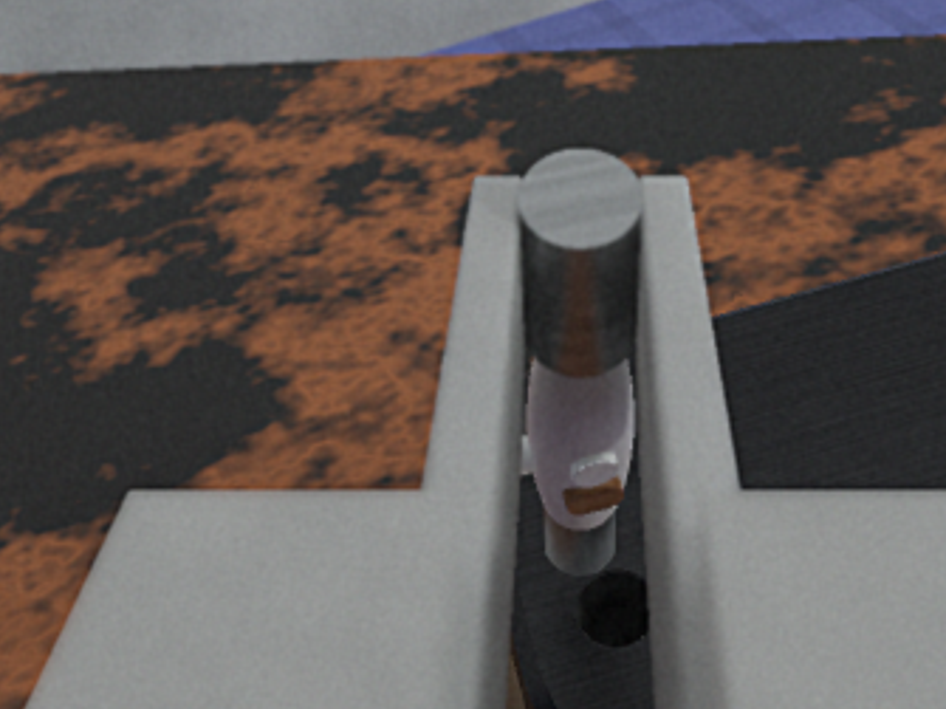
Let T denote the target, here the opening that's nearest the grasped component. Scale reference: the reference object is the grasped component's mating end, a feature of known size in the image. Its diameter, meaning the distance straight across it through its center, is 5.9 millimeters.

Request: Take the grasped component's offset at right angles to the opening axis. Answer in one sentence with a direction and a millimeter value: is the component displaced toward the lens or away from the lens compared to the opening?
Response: It is displaced 2.8 mm away from the lens.
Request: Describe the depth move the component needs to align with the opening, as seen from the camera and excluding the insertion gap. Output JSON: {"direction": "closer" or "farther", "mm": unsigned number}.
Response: {"direction": "closer", "mm": 2.8}
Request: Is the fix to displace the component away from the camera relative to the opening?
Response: No
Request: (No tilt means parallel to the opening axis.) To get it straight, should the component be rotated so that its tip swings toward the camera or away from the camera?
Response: Toward the camera
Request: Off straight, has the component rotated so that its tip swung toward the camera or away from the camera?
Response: Away from the camera
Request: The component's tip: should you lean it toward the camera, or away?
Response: toward
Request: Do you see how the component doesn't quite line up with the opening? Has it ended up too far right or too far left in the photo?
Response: It's ended up too far left.
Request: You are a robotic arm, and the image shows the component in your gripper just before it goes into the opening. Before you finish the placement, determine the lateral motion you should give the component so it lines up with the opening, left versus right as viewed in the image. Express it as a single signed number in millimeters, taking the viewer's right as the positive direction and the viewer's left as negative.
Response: +2.2 mm
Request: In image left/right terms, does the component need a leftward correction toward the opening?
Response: No
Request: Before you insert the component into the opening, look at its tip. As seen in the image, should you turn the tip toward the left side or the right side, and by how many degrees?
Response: The right side, 4 degrees
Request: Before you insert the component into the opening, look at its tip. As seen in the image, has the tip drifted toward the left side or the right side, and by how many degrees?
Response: The left side, 4 degrees
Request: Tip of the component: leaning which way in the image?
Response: Left
